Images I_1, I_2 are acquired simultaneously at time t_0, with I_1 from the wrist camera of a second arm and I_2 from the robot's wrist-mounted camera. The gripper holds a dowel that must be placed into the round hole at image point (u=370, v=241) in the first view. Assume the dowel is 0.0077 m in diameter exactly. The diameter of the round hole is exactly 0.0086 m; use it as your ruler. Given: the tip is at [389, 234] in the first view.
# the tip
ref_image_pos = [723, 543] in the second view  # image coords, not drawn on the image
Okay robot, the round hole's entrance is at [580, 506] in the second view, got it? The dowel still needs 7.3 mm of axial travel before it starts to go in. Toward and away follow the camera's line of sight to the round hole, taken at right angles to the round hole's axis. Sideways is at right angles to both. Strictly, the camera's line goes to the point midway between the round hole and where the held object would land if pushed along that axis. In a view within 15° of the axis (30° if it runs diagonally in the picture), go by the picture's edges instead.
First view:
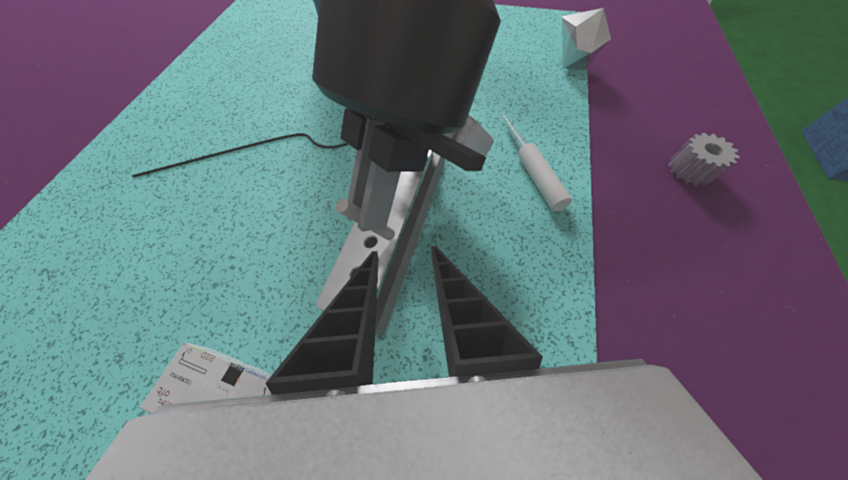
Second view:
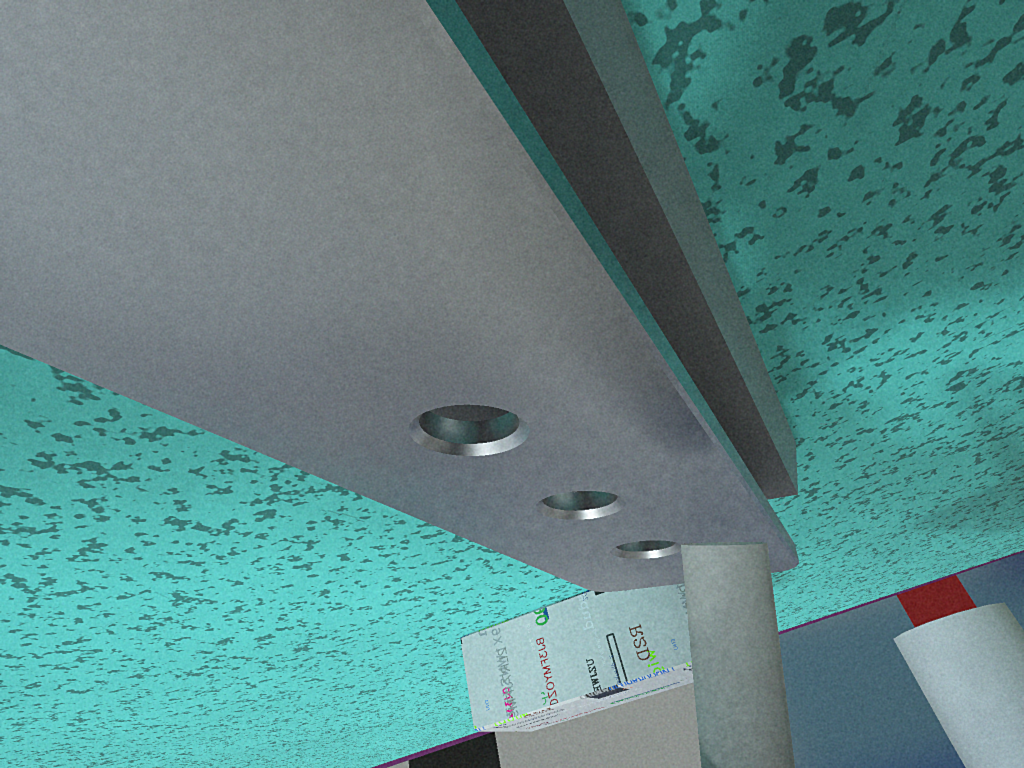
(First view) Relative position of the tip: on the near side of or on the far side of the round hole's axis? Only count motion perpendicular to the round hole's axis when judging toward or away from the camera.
Near side
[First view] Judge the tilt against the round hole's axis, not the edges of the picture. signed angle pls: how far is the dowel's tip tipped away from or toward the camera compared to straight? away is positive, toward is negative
+4°
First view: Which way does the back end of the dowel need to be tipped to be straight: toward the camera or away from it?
The back end needs to be tipped away from the camera.
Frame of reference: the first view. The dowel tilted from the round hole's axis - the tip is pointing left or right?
Right
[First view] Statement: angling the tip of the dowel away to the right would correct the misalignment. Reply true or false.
false
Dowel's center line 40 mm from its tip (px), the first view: [350, 210]
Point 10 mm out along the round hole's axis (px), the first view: [364, 233]
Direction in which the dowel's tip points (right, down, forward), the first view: [0.41, 0.29, 0.86]
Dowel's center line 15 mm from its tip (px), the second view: [742, 720]
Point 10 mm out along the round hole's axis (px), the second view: [587, 597]
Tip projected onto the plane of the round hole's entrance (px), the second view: [709, 470]
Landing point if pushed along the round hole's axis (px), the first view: [393, 240]
